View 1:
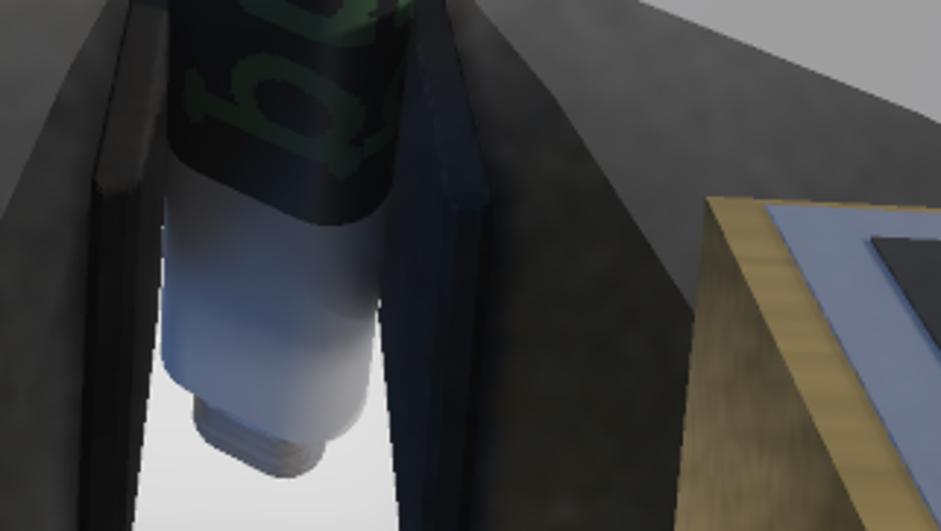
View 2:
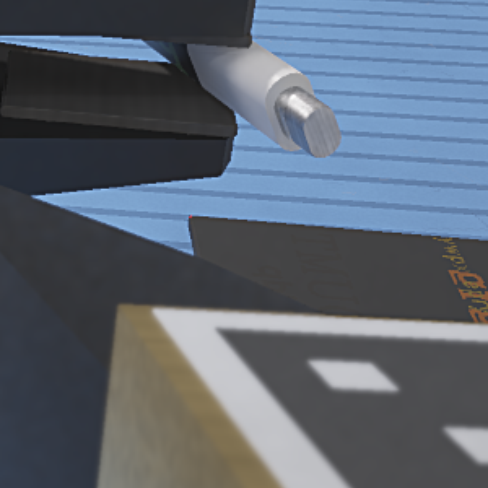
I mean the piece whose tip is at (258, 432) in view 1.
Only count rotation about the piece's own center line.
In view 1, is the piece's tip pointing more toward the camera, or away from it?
away
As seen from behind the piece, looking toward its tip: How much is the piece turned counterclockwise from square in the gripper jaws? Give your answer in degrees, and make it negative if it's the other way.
-27.6
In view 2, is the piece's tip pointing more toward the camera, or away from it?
toward
